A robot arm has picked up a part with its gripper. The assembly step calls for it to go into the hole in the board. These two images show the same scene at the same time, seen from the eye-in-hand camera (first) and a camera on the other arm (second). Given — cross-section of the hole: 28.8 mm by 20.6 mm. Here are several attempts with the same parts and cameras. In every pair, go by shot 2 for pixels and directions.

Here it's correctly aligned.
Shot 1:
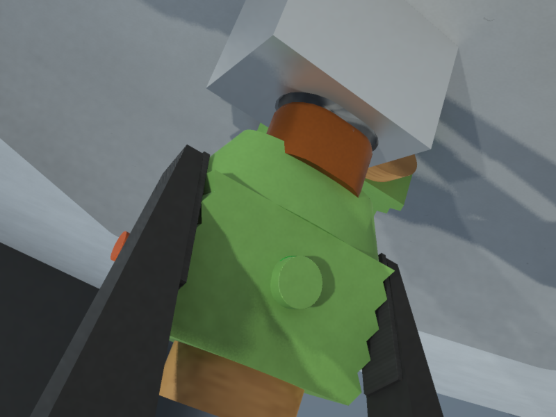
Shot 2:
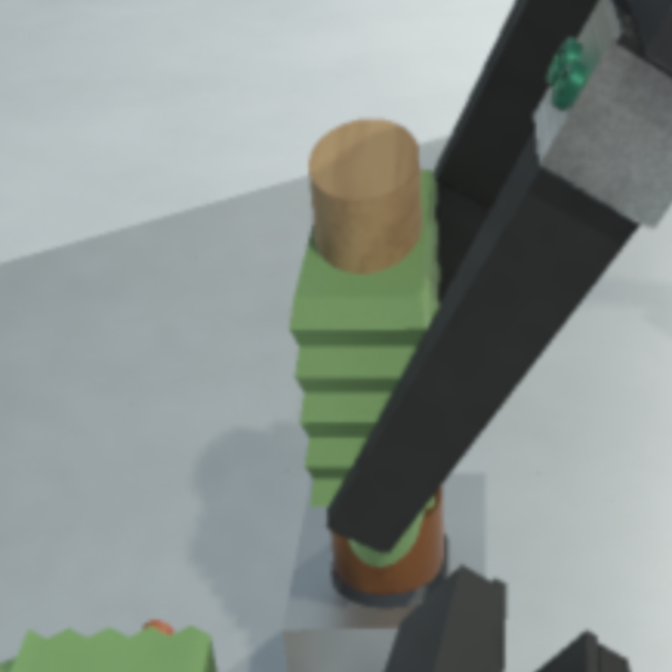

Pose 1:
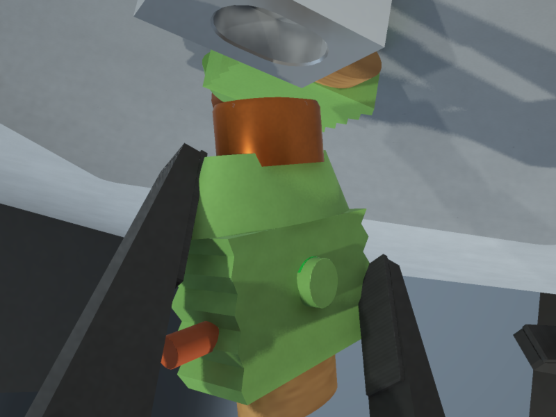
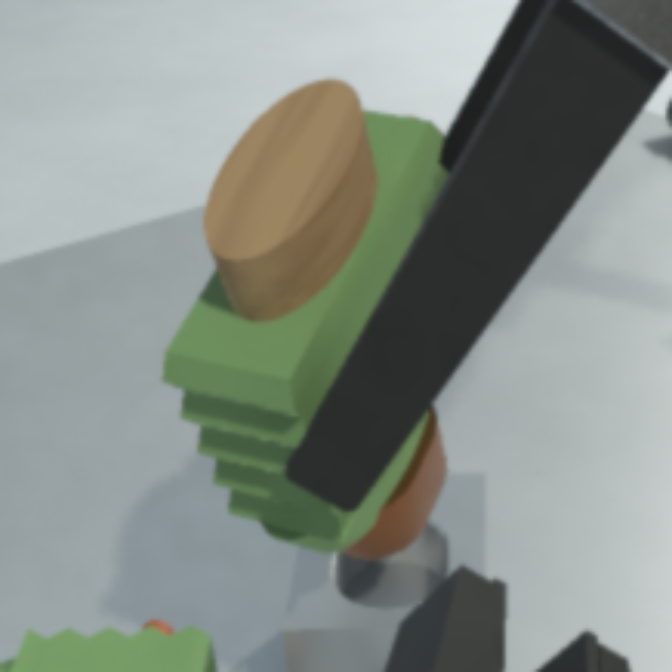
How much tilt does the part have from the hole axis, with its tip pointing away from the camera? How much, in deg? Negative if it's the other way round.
20.0

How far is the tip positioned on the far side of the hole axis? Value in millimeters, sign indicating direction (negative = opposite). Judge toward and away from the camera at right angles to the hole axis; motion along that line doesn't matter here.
-2.6
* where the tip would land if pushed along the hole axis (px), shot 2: [388, 566]
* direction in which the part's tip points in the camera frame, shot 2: [0.09, 0.50, 0.86]
